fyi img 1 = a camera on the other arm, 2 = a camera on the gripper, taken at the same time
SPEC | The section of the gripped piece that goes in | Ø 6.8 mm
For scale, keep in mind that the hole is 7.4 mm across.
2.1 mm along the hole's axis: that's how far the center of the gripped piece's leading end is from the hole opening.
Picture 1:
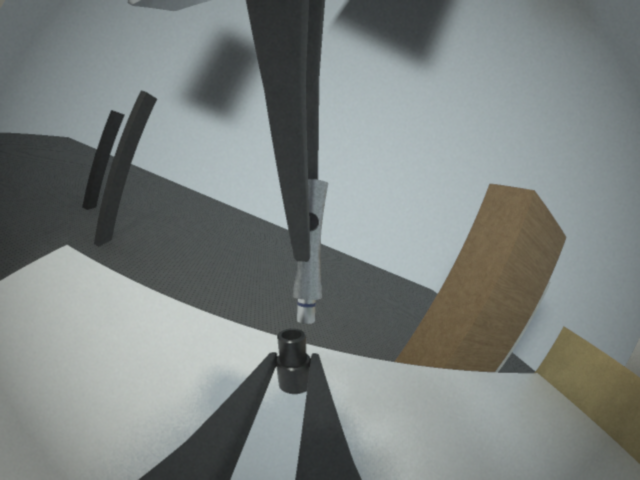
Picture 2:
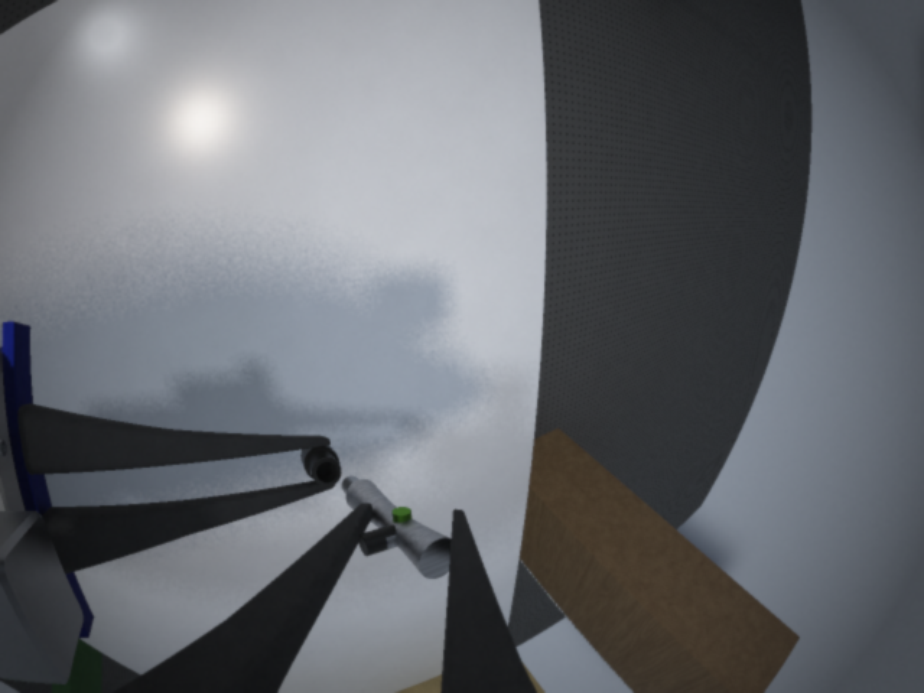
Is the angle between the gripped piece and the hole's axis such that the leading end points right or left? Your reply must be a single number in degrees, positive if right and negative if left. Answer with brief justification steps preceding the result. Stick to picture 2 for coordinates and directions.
Leading end at (350, 484)
50 mm back along its center line: (434, 554)
If it were straight, that would be at (404, 551)
The difference has a component of 31.2 px right
At about 4.19 px/mm, that's 31.2 / 4.19 = 7.4 mm
Its tail end leans asin(7.4 / 50) = 9° that way, so its leading end points left
Final answer: -9
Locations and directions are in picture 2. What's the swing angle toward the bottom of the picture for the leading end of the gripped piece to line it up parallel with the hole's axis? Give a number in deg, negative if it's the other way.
4
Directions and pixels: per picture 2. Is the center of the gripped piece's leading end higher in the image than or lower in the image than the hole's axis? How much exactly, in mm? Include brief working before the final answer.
Leading end at (350, 484), hole at (327, 472)
Gap along the axis ≈ 2.1 mm
Pushed straight in, it lands at (348, 482)
Its miss has a component of 12.1 px toward the bottom of the picture
Scale that way ≈ 2.78 px/mm
Offset = 12.1 / 2.78 = 4.4 mm
Final answer: 4.4 mm lower
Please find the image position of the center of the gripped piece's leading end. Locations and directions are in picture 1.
(305, 321)
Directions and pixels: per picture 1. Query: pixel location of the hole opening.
(291, 334)
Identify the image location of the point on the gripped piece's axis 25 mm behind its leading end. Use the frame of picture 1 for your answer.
(309, 255)
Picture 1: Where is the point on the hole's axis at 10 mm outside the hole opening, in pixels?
(289, 309)
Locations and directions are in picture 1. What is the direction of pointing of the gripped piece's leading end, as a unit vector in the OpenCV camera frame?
[-0.06, 1.00, 0.01]
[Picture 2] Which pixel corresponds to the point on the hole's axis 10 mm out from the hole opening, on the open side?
(332, 481)
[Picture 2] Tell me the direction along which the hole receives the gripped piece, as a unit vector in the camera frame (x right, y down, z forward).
[-0.50, 0.04, 0.86]
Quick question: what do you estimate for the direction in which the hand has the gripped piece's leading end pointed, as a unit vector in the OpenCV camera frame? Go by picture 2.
[-0.62, -0.03, 0.78]
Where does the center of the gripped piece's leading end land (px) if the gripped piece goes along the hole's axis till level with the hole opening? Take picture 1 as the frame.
(306, 325)
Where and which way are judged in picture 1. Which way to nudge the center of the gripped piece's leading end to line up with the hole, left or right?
Left
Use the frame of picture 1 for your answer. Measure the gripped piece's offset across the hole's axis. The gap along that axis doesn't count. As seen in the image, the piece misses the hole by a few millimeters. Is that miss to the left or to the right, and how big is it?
To the right, 5.6 mm
